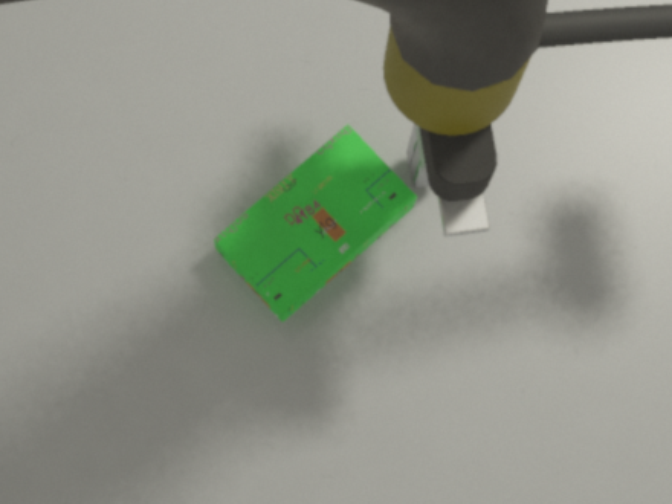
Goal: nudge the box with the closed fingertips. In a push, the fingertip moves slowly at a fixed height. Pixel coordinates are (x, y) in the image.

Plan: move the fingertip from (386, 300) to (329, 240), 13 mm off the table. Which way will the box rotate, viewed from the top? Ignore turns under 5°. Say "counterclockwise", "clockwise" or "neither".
neither
